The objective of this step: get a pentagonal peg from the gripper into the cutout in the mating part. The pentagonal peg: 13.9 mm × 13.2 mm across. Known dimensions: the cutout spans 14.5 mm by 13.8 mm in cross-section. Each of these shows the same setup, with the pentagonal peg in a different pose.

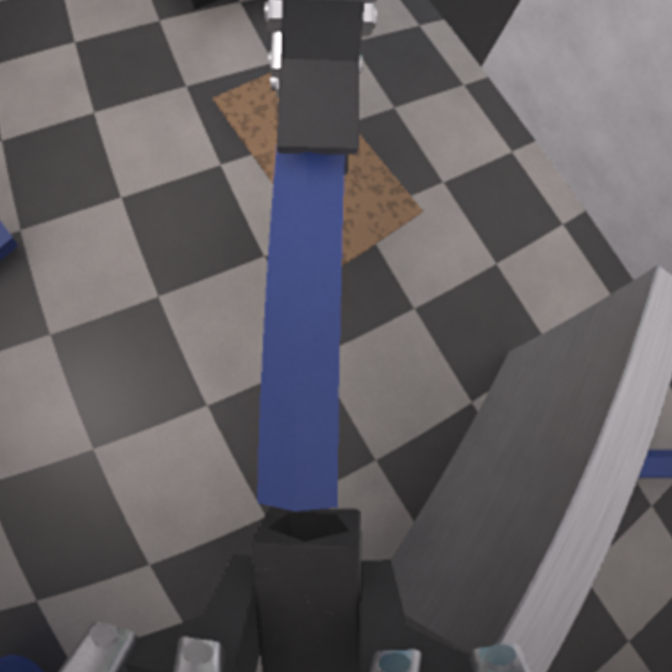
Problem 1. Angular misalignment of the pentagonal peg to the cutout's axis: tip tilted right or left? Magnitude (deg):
3 degrees left
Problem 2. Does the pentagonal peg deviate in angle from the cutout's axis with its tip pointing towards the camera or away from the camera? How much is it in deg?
10 degrees towards
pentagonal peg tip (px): [298, 503]
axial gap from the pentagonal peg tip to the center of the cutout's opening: 5 mm

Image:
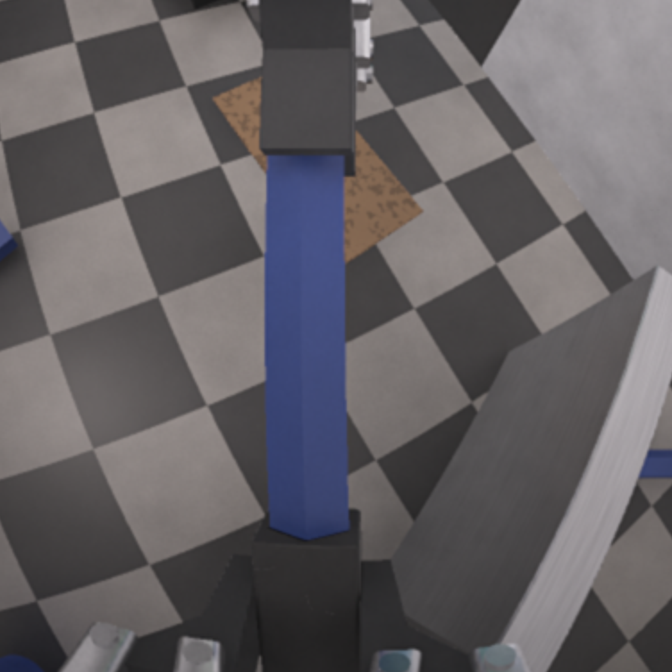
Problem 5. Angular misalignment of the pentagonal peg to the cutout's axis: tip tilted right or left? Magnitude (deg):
0 degrees
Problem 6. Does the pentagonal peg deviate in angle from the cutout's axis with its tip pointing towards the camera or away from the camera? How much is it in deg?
0 degrees
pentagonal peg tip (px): [310, 524]
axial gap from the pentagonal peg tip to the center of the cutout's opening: 0 mm

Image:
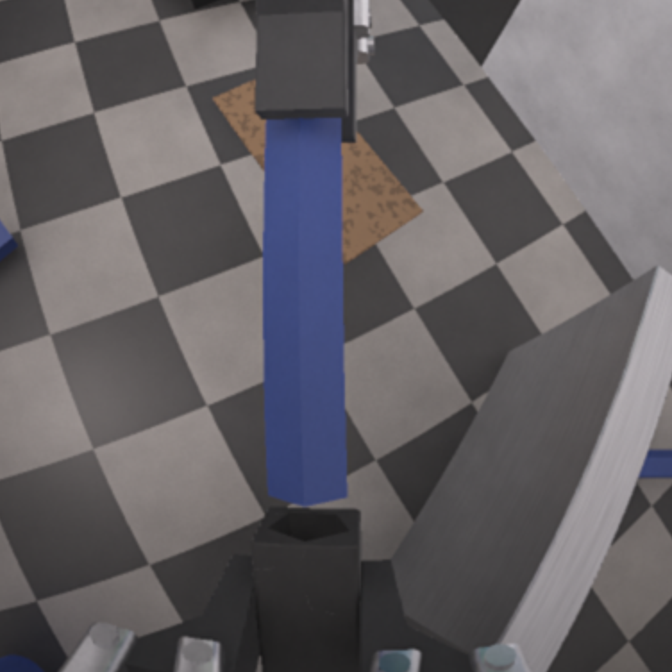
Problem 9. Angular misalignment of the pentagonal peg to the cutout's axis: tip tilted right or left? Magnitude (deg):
0 degrees
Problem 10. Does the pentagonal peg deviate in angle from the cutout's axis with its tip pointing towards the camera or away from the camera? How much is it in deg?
1 degree away
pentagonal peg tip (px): [308, 492]
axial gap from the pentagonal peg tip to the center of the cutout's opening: 7 mm

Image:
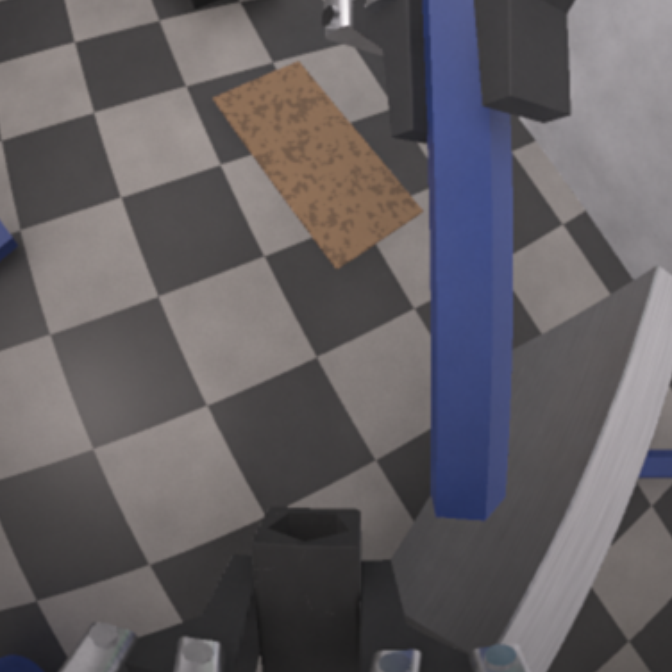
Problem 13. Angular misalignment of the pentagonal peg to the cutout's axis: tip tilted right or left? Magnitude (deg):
0 degrees
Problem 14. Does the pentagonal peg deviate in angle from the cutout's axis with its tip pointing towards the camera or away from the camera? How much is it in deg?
13 degrees away
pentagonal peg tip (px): [465, 501]
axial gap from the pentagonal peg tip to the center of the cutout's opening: 4 mm

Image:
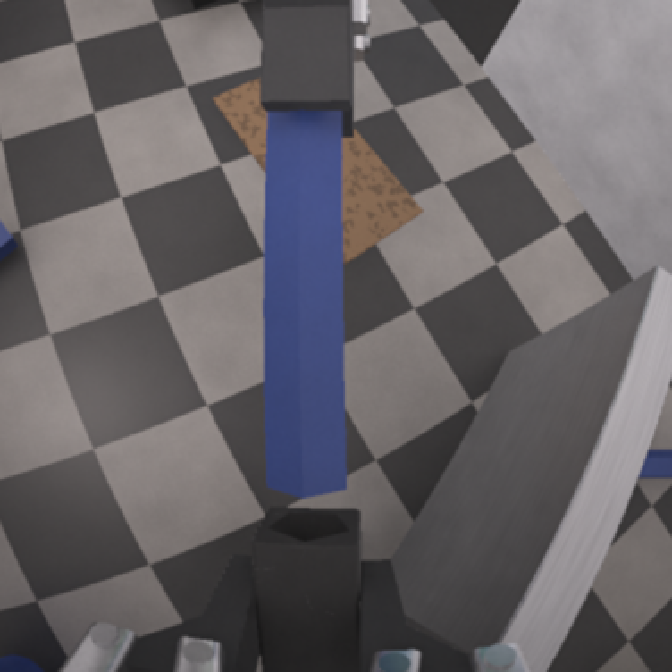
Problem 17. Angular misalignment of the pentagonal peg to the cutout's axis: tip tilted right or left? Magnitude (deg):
0 degrees
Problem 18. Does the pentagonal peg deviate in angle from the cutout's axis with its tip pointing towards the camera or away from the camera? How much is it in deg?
0 degrees
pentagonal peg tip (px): [307, 484]
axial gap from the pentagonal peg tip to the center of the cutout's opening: 8 mm

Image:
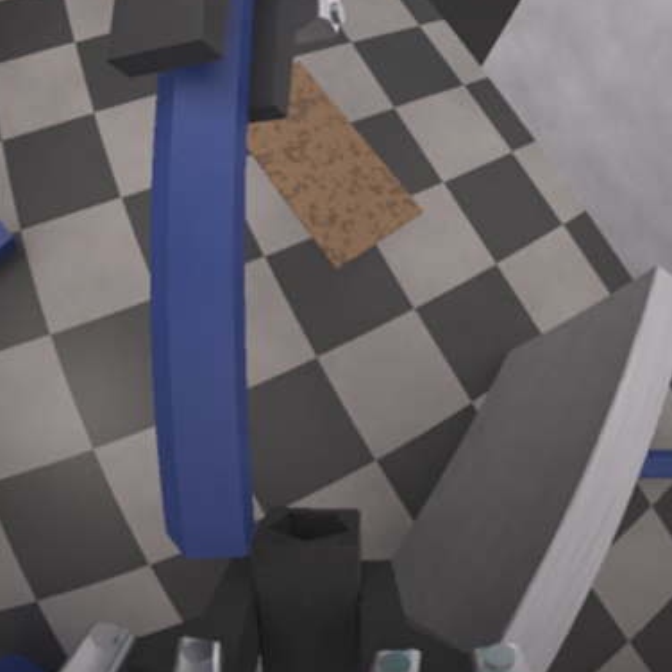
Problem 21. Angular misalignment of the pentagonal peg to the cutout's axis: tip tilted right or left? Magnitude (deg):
1 degree right
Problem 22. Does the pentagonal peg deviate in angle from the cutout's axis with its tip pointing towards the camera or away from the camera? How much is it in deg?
6 degrees away
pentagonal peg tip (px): [212, 538]
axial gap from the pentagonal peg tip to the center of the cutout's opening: 5 mm

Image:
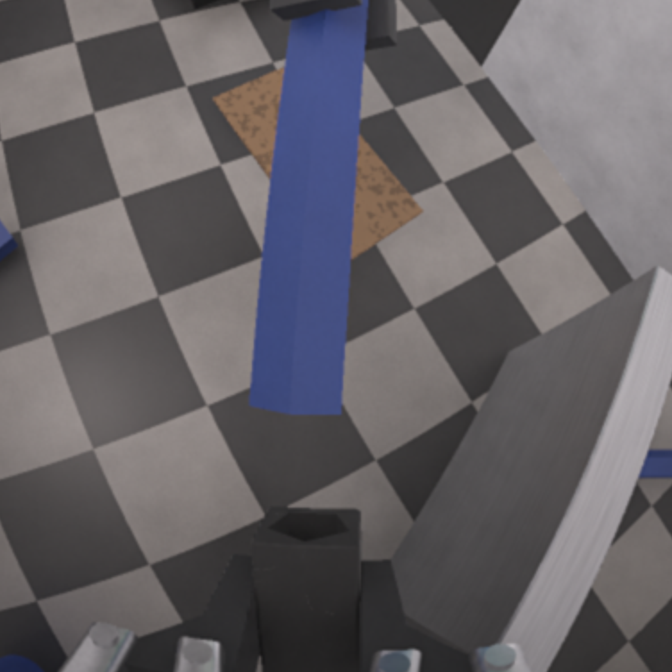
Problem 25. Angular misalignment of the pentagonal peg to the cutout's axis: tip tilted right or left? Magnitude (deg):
5 degrees left
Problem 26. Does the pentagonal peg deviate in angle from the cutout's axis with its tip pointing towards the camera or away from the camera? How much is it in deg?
6 degrees towards
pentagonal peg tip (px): [296, 409]
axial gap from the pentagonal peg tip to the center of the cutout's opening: 26 mm

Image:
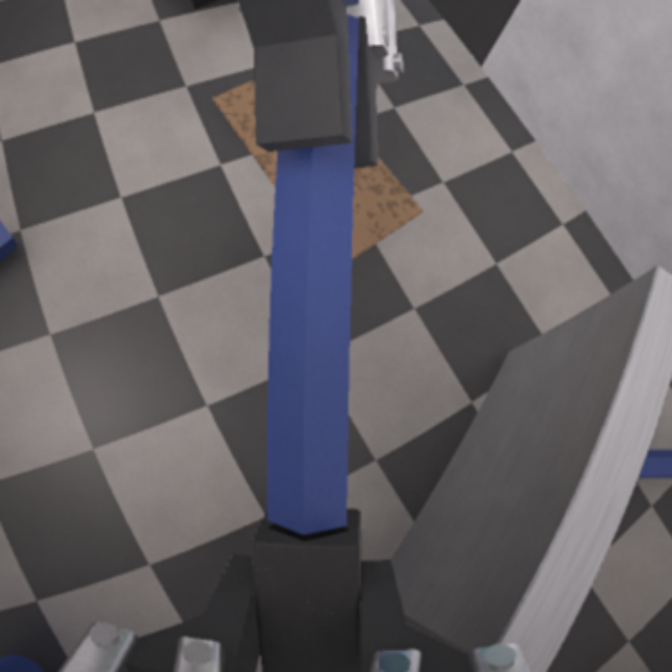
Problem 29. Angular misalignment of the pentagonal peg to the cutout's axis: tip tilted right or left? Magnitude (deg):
2 degrees left
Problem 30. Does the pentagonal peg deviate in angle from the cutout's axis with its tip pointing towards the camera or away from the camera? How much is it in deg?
1 degree away
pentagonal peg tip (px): [308, 518]
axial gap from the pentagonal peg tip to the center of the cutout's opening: 1 mm
